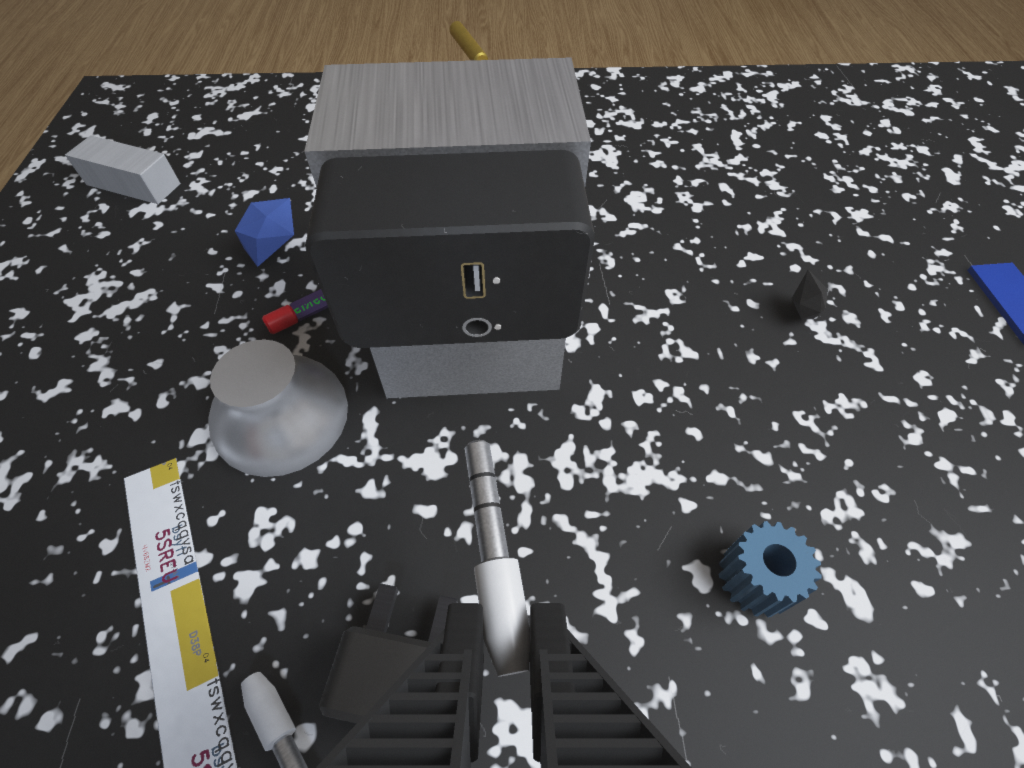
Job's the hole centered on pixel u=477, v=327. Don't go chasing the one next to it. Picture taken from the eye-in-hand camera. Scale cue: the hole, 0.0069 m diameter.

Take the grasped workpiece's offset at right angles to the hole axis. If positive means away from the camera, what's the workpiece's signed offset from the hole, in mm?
-7.3 mm
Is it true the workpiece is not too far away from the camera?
Yes
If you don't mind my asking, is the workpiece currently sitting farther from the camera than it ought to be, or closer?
closer
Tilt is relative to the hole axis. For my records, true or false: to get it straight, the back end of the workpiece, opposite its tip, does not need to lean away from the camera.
True
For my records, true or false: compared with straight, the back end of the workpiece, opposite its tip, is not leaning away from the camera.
False
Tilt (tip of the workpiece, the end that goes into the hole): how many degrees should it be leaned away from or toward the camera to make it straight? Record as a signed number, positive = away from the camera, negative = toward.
4°
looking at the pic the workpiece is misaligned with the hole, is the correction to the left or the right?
to the right
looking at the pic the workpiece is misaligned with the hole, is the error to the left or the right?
to the left
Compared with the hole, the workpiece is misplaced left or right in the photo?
Left
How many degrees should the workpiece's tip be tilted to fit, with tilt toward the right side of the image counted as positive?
7°
